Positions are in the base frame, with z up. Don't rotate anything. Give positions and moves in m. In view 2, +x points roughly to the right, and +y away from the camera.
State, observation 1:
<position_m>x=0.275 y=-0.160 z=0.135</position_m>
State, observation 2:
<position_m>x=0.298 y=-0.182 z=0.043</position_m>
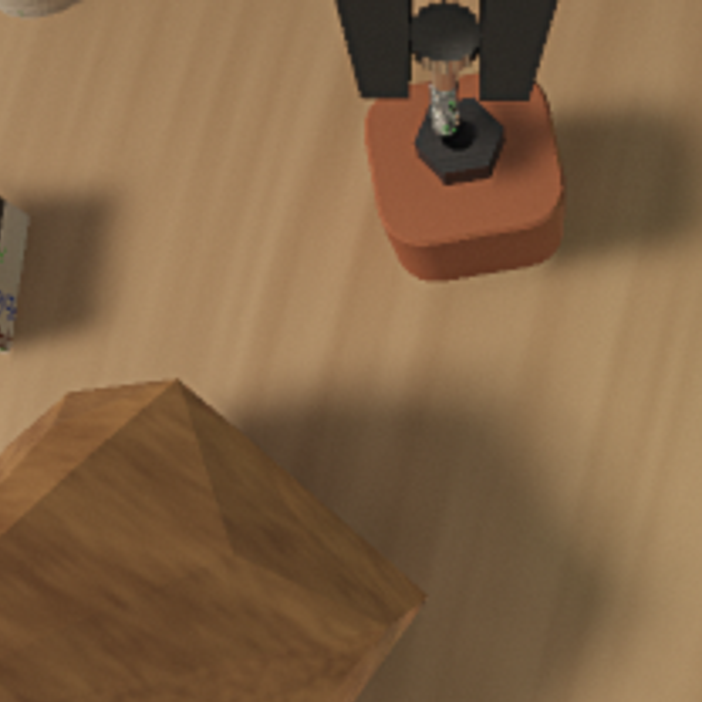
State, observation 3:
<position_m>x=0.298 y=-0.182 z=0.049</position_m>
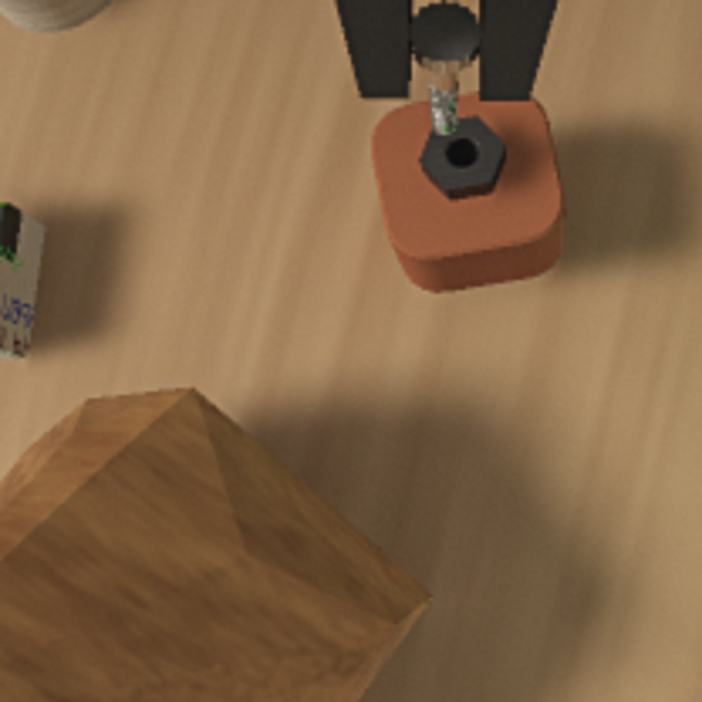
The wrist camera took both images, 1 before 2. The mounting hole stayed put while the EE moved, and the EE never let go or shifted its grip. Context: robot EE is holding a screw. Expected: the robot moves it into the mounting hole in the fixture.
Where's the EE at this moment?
x=0.298 y=-0.182 z=0.049

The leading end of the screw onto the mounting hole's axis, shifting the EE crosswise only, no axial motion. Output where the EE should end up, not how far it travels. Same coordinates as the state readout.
x=0.300 y=-0.183 z=0.049

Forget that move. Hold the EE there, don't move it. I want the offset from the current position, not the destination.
x=0.000 y=0.000 z=0.000

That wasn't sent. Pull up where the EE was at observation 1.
x=0.275 y=-0.160 z=0.135
